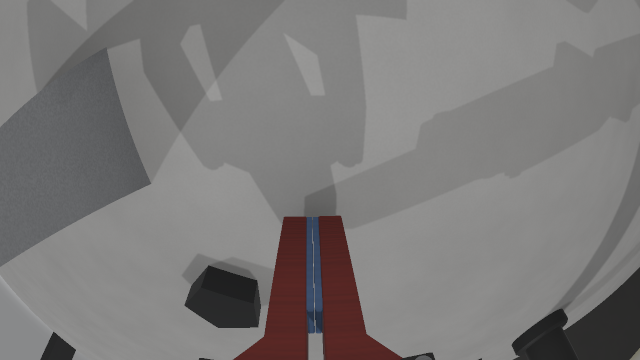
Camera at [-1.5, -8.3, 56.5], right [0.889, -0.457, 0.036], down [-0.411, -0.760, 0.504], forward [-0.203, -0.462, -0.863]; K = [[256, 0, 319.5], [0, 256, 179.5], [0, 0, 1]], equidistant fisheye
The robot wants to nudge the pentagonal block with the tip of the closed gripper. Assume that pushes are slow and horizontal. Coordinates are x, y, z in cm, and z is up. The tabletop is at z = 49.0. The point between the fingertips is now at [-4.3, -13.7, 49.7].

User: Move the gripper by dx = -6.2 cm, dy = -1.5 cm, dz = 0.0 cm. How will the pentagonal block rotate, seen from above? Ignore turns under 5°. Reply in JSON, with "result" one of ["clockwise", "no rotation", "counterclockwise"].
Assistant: {"result": "counterclockwise"}
